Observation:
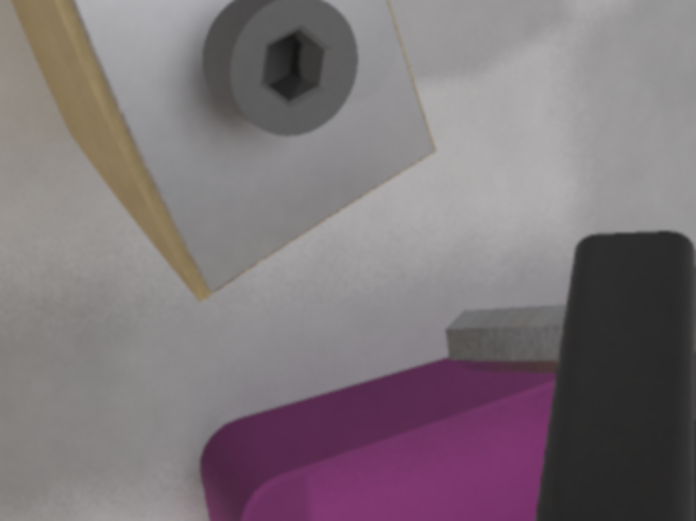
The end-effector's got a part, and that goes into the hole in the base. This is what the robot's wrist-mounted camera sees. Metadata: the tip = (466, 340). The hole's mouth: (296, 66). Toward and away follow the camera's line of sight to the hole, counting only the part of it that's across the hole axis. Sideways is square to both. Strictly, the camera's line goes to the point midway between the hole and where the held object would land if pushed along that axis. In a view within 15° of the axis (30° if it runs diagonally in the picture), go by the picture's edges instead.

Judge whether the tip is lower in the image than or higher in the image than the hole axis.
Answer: Lower
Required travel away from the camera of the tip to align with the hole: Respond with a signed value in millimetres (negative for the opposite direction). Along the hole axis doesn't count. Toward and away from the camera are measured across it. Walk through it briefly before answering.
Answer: Tip at (466, 340), hole at (296, 66)
Gap along the axis ≈ 8.5 mm
Pushed straight in, it lands at (428, 315)
Its miss has a component of 237.8 px away from the camera
Scale that way ≈ 7.06 px/mm
Offset = 237.8 / 7.06 = 33.7 mm
Final answer: -33.7
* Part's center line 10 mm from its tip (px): (519, 340)
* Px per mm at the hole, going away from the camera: 8.3
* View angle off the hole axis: 25°
